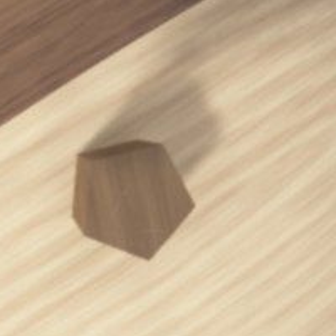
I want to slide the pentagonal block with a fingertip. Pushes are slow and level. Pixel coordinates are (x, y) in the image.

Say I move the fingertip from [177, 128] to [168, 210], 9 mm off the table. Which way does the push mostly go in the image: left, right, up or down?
down

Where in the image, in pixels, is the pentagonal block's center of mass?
[126, 194]

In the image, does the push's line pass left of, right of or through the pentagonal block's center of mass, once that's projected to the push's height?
Right of it

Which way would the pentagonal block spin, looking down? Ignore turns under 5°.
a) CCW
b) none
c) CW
c
